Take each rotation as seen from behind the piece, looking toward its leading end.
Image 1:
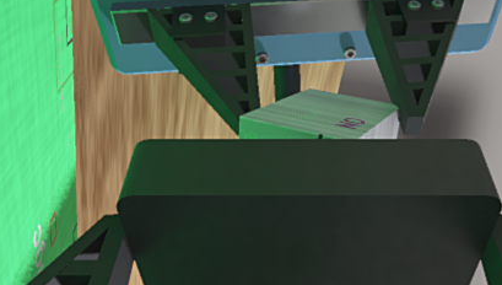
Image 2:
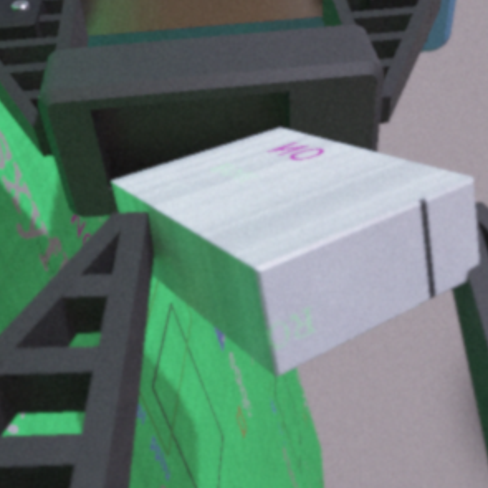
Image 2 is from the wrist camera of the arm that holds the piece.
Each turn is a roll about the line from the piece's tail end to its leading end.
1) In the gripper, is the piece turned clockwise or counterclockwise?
counterclockwise
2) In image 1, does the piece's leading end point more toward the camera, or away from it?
toward
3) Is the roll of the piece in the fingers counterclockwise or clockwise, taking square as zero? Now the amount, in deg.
counterclockwise, 9°
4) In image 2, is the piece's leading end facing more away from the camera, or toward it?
away
